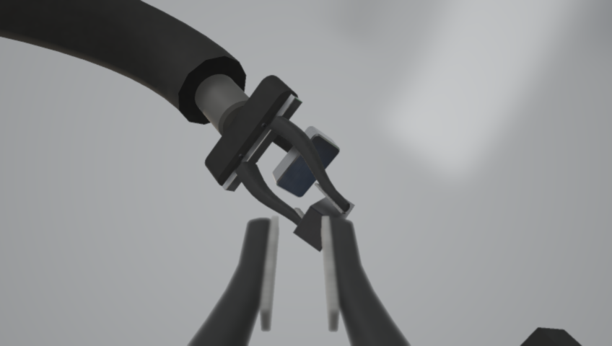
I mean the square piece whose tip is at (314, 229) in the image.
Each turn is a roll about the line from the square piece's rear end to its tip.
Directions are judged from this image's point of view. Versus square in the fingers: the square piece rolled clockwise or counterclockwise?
counterclockwise
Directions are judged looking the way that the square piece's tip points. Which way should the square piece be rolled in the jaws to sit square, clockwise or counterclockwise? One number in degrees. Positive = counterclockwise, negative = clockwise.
7
